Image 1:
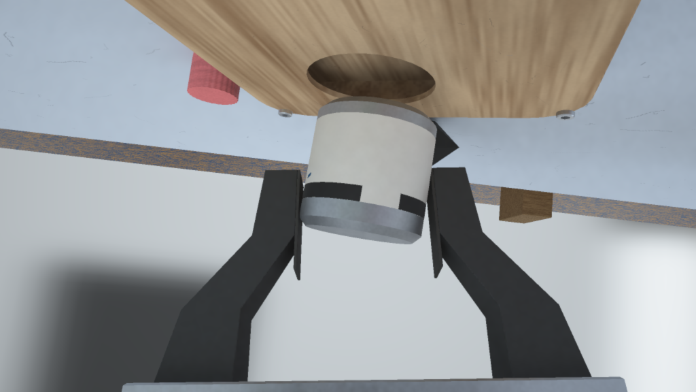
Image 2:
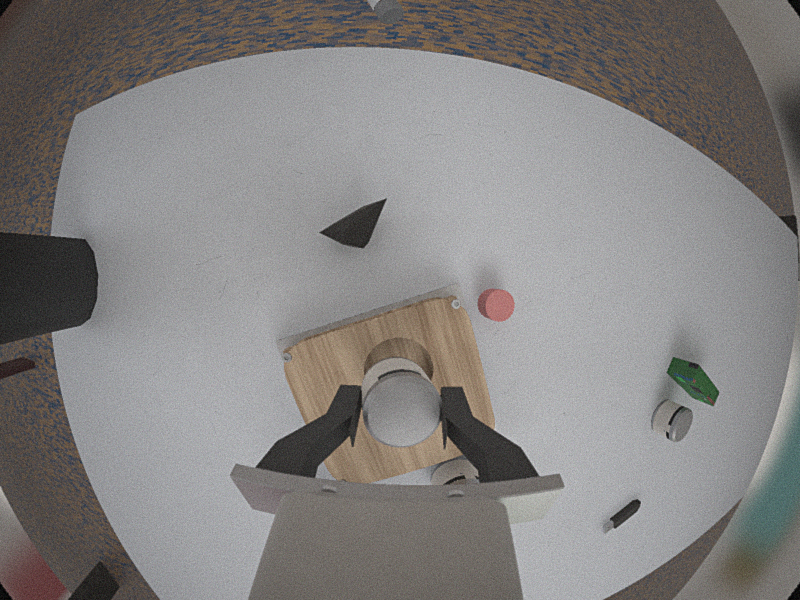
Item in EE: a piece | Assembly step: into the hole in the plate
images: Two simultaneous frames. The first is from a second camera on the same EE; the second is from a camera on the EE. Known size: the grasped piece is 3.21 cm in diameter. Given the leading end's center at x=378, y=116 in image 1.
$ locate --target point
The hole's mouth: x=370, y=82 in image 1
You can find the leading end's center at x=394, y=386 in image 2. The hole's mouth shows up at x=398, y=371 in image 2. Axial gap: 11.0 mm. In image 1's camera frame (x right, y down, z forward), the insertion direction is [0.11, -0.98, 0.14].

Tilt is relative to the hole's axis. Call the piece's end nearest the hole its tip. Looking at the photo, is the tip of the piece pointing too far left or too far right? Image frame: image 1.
It's pointing too far right.

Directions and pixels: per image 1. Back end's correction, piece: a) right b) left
a

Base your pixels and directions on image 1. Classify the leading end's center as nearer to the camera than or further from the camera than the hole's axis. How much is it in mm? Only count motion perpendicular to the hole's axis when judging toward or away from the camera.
Nearer, 4.3 mm

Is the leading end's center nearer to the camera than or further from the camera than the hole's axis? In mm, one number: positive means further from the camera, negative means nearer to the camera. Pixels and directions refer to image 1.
-4.3
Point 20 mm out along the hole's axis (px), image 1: x=363, y=151
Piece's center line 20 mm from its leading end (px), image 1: x=366, y=188
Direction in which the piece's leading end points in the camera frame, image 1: [0.17, -0.98, 0.14]
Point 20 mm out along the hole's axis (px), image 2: x=402, y=384
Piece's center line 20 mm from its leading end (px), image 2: x=400, y=403
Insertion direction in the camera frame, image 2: [-0.08, -0.07, 0.99]
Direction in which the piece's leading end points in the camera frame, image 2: [-0.14, -0.08, 0.99]
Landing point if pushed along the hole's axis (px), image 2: x=393, y=379
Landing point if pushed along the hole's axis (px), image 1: x=382, y=77
